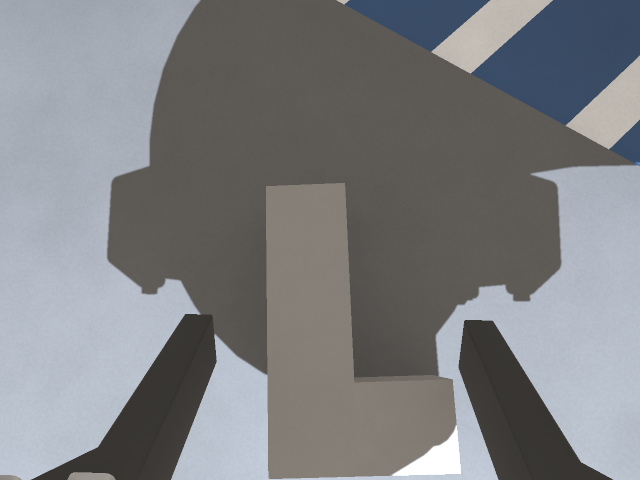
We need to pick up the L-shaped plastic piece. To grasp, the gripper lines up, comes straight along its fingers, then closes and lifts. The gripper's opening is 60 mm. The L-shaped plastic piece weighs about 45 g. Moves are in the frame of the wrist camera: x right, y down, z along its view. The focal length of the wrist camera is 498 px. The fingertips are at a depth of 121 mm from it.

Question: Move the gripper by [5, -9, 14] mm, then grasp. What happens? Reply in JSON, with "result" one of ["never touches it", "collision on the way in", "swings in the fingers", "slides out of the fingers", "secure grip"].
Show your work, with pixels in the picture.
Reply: Open fingertips: [245, 294] and [466, 299]
Their height above the table: 13 mm
Way in: clear.
The fingers overlap it by 20 mm from their tips.
Width at the pads: 20 mm
Once gripped, the pads press on it head-on.
Weight: about 45 g
Center of mass: [332, 347]
The pads can hold that.
Answer: {"result": "secure grip"}

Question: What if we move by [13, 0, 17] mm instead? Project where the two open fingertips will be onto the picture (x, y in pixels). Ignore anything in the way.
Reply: [275, 326] and [491, 331]
